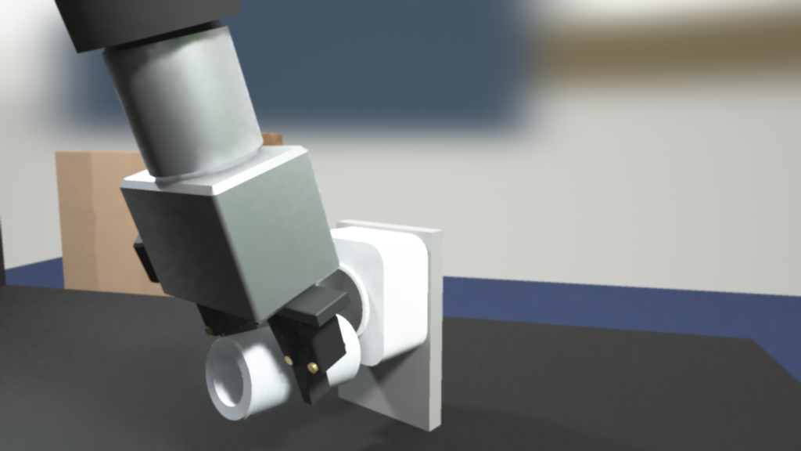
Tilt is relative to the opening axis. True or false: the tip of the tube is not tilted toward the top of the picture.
True

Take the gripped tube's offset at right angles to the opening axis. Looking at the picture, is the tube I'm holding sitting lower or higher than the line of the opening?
lower

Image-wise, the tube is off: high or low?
Low

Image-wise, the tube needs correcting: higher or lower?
Higher

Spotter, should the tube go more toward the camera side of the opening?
Yes

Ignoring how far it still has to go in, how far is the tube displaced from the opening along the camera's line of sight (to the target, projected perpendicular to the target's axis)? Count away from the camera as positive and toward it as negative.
+10.2 mm

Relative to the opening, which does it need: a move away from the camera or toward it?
toward
